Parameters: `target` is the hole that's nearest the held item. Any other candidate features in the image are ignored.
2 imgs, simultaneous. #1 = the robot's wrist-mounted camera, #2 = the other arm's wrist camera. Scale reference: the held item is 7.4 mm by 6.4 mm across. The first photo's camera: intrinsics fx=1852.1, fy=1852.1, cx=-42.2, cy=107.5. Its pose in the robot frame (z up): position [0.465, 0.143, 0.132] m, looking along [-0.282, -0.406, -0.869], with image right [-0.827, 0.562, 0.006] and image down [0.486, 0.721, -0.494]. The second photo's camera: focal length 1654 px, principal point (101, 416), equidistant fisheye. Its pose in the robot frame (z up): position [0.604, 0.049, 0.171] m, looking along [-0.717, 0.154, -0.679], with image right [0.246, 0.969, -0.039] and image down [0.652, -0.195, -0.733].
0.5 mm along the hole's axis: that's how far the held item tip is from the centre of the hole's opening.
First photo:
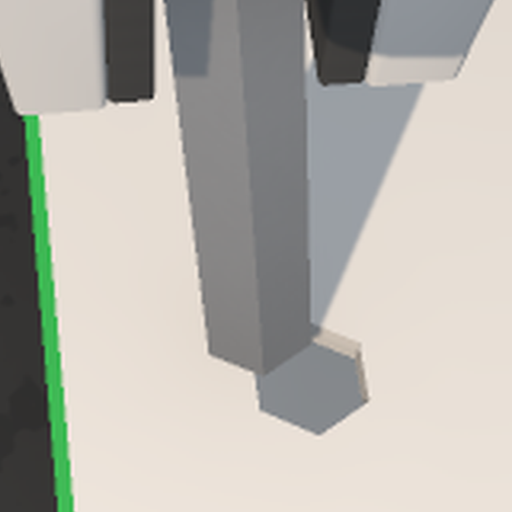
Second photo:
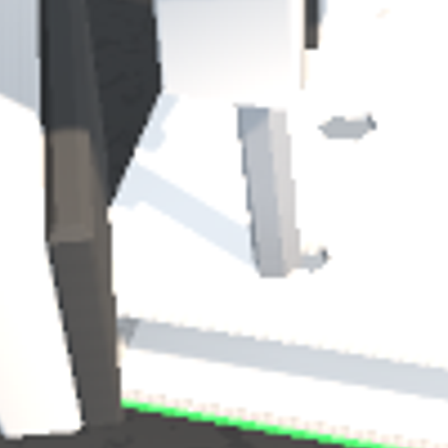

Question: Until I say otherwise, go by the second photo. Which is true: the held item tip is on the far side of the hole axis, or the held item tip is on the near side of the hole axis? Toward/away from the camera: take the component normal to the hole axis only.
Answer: near side
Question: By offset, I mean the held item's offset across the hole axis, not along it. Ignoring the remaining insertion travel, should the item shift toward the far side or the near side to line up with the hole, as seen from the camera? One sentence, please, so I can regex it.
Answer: It should shift toward the far side.
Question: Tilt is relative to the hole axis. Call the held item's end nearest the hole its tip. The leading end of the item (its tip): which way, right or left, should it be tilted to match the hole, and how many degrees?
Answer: Left, 5°
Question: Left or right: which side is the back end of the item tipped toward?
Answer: Left
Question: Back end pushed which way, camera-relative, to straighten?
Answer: Away from the camera.
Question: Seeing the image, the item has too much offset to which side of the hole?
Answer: The left
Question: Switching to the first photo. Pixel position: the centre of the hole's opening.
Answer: (309, 376)
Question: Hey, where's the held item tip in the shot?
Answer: (256, 323)
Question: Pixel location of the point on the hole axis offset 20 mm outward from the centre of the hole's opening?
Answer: (339, 240)
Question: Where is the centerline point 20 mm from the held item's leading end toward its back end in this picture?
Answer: (244, 162)
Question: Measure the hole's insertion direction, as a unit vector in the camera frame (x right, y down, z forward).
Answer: [0.09, 0.49, 0.87]
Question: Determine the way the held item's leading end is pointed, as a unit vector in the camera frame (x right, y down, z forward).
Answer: [0.17, 0.54, 0.83]
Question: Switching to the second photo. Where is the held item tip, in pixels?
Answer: (277, 262)
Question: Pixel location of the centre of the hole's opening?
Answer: (305, 255)
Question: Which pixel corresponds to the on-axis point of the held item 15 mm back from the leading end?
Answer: (269, 188)
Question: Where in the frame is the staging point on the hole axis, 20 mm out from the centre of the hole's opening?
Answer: (308, 150)
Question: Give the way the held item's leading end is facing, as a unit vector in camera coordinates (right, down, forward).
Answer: [0.15, 0.62, 0.77]
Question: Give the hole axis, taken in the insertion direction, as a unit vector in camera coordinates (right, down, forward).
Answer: [0.07, 0.67, 0.74]
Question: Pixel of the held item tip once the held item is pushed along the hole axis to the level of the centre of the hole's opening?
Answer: (277, 264)
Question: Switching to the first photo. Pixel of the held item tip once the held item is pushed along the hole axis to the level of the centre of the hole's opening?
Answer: (255, 326)
